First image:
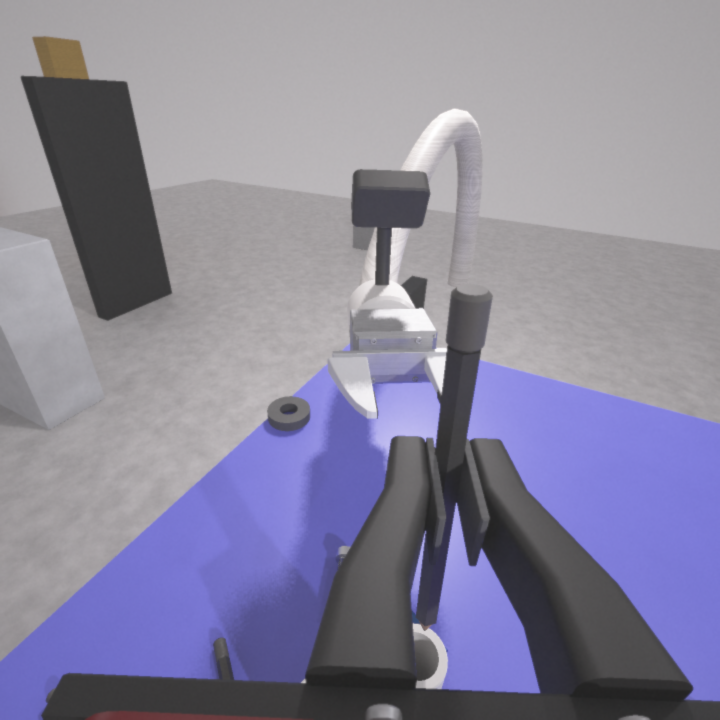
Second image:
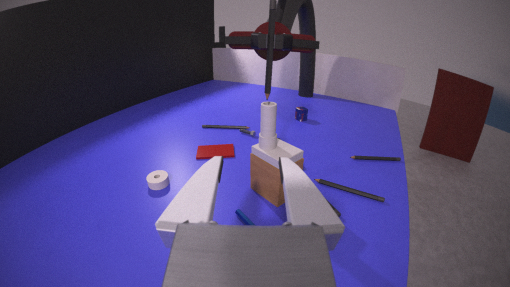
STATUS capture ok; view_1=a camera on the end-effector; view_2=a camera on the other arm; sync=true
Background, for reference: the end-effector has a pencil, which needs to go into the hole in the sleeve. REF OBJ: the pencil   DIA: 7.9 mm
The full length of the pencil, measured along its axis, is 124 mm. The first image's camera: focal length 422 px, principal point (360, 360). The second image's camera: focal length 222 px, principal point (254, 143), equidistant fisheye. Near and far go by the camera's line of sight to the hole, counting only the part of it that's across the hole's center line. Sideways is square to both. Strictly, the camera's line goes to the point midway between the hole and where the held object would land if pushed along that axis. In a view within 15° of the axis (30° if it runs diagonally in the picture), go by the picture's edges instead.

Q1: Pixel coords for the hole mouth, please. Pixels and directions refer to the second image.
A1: (268, 103)

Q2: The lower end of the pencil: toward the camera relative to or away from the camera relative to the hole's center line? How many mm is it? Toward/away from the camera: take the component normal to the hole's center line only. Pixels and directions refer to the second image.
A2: toward, 5 mm

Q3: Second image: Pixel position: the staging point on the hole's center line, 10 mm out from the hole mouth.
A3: (269, 96)

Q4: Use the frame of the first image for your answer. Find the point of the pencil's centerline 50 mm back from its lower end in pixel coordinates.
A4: (437, 537)

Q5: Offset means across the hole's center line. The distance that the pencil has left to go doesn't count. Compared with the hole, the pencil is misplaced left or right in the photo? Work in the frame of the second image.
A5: Left

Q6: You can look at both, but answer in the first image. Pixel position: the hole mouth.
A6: (417, 655)

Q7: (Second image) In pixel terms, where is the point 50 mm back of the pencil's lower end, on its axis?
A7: (269, 60)

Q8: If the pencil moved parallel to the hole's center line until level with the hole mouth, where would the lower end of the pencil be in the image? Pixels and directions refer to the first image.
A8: (422, 638)

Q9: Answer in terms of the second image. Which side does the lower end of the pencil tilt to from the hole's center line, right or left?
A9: left

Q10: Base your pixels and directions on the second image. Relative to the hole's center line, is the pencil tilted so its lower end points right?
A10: no

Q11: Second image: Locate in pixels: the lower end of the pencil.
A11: (267, 100)

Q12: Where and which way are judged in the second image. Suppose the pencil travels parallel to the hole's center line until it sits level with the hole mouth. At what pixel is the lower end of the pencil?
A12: (266, 104)

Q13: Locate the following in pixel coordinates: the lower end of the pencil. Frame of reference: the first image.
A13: (424, 629)

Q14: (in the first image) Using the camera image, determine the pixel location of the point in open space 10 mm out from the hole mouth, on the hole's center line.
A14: (420, 640)

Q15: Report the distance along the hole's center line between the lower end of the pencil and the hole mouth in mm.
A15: 6 mm

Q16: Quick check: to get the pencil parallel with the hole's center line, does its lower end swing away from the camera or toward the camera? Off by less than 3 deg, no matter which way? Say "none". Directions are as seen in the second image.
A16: none

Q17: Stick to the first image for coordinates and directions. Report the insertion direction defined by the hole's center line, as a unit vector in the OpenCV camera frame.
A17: [-0.03, 0.85, 0.53]
